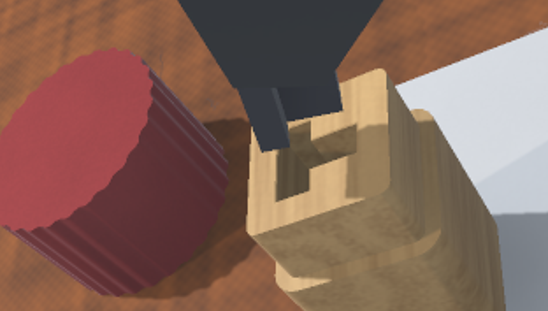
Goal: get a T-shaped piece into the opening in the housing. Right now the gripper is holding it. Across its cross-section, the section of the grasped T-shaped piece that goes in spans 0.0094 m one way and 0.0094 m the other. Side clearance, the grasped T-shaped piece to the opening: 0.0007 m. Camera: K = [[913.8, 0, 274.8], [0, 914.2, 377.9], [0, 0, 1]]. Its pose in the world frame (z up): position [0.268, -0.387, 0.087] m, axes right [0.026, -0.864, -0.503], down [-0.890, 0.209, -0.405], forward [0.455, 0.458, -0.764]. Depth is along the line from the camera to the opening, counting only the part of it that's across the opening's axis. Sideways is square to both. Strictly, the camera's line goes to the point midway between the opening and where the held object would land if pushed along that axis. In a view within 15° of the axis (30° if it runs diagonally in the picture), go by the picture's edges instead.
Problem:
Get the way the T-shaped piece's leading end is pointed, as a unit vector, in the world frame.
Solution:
[0.14, 0.32, -0.94]
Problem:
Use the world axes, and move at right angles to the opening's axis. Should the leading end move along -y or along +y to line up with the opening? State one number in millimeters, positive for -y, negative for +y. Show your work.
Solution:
Move right ≈ -1.5 mm, along [0.47, -0.88, 0.00]
Move to the far side ≈ 2.2 mm, along [0.88, 0.47, 0.00]
y: -1.5 × -0.88 + 2.2 × 0.47 = 2.4 mm
Answer: -2.4
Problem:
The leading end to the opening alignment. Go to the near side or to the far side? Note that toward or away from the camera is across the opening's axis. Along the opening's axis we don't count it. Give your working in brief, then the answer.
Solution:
Leading end at (299, 109), opening at (315, 151)
Gap along the axis ≈ 8.2 mm
Pushed straight in, it lands at (333, 153)
Its miss has a component of 12.6 px to the near side
Scale that way ≈ 5.73 px/mm
Offset = 12.6 / 5.73 = 2.2 mm
Answer: far side
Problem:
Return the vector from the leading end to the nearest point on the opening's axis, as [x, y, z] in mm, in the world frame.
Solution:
[1.3, 2.3, 0.0]
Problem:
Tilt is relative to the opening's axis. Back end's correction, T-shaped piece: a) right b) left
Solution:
b
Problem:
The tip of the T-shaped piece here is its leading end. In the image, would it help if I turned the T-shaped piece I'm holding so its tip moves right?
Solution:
Yes
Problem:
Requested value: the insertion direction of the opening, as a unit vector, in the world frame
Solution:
[0.00, 0.00, -1.00]
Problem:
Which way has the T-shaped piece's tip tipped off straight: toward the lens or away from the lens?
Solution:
Away from the lens, by 16°.
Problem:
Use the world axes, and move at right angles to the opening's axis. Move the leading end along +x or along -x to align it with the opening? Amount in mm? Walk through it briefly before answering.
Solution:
Move right ≈ -1.5 mm, along [0.47, -0.88, 0.00]
Move to the far side ≈ 2.2 mm, along [0.88, 0.47, 0.00]
x: -1.5 × 0.47 + 2.2 × 0.88 = 1.2 mm
Answer: +x, 1.2 mm
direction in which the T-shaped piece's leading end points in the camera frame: [0.20, 0.32, 0.93]
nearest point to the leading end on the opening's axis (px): (281, 108)
